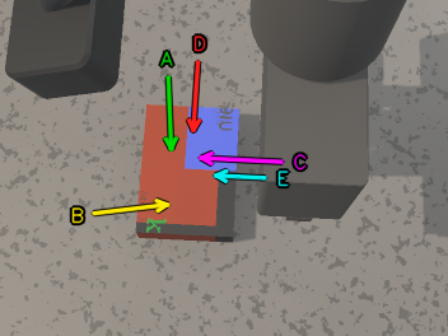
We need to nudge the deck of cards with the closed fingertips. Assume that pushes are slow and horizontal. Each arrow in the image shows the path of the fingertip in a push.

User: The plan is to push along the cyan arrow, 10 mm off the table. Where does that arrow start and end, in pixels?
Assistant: From (264, 177) to (216, 175)

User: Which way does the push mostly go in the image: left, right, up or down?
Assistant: left

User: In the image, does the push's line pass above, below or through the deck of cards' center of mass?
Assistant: Through it

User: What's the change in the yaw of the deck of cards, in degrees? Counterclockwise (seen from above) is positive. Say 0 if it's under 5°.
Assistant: 0
